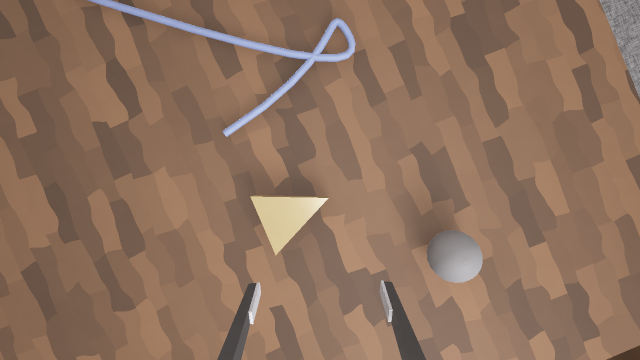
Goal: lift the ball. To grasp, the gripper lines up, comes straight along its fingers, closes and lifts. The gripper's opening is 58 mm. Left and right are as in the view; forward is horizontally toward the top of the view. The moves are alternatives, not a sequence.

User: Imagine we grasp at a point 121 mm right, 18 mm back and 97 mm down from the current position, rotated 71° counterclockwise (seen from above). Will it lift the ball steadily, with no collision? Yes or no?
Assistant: No

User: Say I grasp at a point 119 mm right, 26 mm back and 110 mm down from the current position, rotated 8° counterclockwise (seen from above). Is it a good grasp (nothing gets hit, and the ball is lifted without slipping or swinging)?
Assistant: Yes

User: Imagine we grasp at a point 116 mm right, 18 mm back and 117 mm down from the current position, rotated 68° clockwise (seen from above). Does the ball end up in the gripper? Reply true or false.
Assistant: true

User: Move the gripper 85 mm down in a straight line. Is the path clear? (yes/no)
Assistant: yes

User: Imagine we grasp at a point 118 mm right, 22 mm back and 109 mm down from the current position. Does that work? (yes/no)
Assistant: yes

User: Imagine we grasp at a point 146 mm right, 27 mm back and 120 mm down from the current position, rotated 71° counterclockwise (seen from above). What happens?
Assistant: The fingers miss it, and close on air.
